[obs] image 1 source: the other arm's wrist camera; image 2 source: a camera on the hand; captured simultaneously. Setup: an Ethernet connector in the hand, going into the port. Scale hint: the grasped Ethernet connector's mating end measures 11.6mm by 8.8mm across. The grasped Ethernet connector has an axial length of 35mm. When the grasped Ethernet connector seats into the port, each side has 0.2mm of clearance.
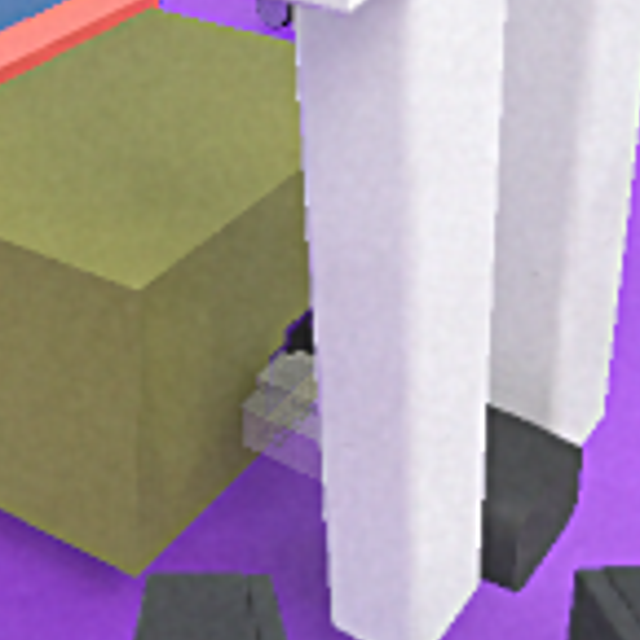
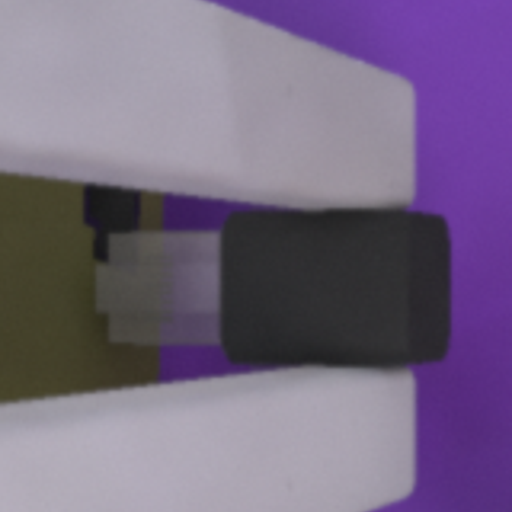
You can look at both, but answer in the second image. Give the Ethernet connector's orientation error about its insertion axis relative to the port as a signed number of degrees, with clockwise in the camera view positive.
-10°
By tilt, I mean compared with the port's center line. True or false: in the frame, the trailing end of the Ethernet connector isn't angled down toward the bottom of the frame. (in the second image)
False
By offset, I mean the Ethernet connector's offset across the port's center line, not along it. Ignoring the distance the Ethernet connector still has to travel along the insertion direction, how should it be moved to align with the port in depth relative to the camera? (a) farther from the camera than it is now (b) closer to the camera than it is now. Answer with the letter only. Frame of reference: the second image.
a
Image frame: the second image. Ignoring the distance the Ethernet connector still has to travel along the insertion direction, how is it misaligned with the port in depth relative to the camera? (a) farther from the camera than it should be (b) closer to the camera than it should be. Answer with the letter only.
b
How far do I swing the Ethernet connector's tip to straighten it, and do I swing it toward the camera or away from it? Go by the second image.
3°, toward the camera
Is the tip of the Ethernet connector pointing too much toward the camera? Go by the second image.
No
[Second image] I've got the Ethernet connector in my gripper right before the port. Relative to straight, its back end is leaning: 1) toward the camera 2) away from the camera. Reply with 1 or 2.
1
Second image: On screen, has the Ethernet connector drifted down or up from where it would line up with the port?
Down
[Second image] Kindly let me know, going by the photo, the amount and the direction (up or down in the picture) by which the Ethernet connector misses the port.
Down, 9 mm
